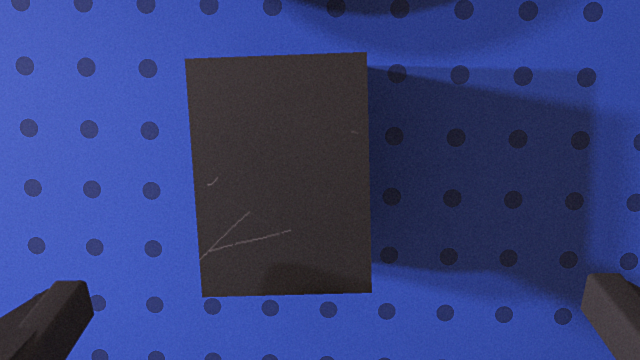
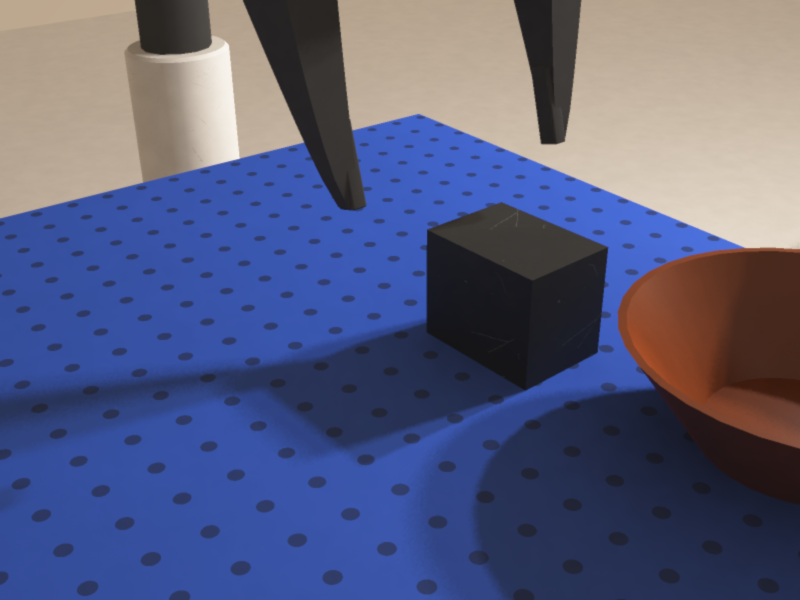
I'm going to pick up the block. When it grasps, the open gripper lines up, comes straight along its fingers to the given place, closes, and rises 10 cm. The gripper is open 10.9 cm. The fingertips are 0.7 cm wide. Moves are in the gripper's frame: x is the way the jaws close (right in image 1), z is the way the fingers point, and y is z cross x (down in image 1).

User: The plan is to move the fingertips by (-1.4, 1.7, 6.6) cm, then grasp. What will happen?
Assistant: It's held firmly, and lifts cleanly.

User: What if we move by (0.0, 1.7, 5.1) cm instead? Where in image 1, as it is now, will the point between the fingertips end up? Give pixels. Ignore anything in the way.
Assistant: (333, 241)

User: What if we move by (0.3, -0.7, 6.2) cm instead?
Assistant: (341, 159)

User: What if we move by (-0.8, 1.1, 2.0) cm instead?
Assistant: (304, 284)

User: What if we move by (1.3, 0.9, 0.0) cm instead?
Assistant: (392, 325)

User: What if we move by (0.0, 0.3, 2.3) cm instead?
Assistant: (333, 252)
